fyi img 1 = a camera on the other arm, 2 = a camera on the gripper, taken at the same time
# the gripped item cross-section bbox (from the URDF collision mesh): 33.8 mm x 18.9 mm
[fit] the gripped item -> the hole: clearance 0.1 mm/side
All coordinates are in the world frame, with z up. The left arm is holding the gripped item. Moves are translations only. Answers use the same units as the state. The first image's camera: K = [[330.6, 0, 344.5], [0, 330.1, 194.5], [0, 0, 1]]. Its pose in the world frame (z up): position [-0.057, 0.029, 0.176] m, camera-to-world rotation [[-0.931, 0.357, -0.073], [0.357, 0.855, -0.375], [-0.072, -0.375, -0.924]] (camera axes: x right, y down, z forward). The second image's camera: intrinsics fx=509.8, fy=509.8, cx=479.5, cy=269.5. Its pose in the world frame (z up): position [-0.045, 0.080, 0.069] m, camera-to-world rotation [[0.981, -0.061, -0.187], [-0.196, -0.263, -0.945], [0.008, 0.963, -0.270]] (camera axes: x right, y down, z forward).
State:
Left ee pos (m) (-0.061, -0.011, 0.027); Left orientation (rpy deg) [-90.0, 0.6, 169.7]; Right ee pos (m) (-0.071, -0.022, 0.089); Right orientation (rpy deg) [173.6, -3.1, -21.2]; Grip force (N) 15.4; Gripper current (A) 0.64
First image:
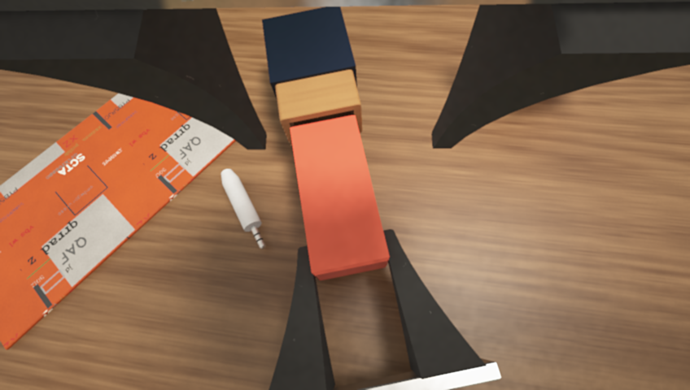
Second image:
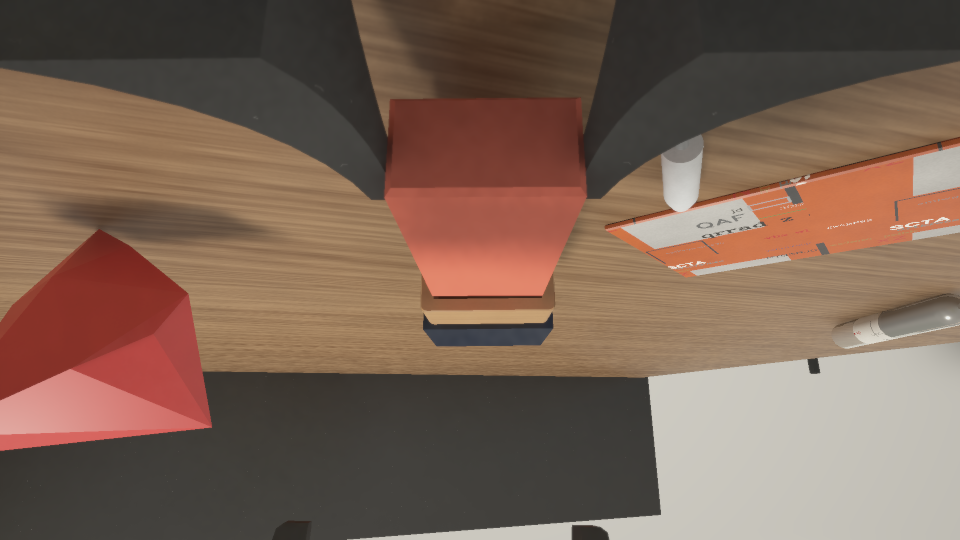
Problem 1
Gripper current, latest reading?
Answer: 0.64 A

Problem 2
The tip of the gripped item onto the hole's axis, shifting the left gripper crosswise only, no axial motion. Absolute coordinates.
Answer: (-0.061, -0.011, 0.027)
